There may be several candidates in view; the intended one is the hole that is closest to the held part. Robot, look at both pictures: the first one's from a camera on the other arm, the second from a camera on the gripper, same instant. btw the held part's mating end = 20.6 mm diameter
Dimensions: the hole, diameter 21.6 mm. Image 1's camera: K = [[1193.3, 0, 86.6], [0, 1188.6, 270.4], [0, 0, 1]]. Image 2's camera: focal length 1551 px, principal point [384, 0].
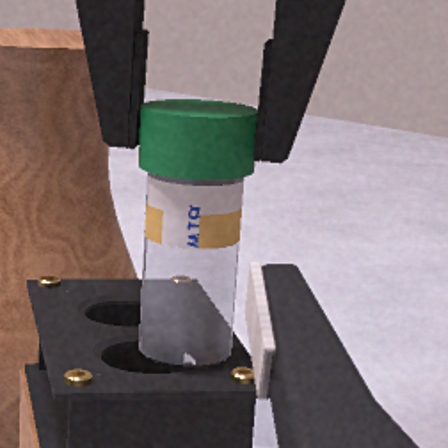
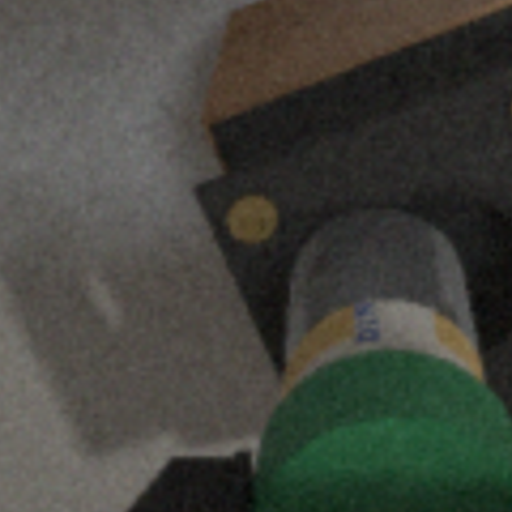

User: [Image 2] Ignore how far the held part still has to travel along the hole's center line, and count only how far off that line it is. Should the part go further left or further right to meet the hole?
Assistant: right
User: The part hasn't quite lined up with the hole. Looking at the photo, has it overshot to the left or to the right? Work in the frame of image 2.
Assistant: It has overshot to the left.
